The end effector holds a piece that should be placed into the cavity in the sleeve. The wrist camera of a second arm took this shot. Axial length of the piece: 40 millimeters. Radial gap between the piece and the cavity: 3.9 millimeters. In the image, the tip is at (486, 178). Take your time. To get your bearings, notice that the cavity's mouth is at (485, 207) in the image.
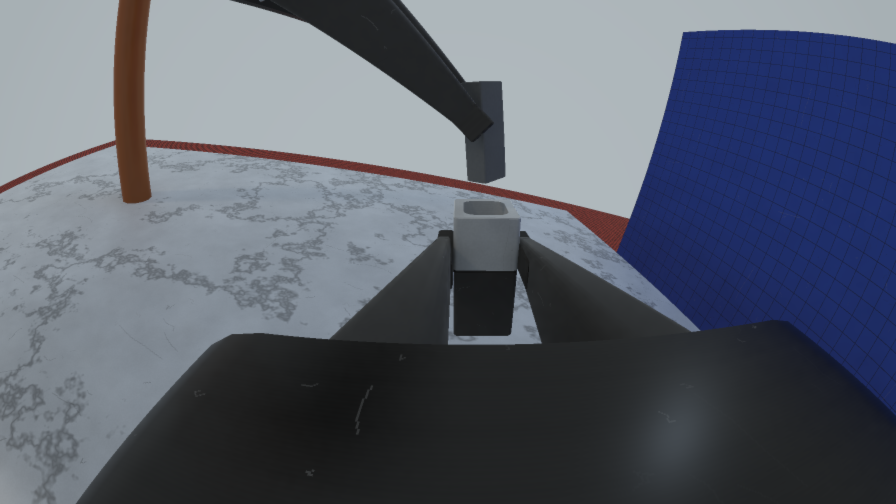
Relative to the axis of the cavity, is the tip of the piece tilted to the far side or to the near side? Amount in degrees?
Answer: far side, 3.8°
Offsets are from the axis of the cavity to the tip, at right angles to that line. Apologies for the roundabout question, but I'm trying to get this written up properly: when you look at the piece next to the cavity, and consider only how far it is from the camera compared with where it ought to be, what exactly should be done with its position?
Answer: Move it closer to the camera
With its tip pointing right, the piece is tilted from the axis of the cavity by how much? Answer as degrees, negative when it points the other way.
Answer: 3.7
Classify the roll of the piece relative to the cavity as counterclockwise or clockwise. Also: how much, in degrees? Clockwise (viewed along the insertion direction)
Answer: clockwise, 42.4°
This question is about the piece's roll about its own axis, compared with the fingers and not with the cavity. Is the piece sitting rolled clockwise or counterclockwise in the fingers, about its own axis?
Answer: clockwise
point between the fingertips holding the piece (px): (486, 131)
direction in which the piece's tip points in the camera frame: [0.07, 0.90, 0.42]
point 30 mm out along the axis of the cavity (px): (486, 134)
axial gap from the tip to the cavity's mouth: 11.5 mm
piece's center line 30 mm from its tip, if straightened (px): (488, 106)
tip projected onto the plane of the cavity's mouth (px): (486, 205)
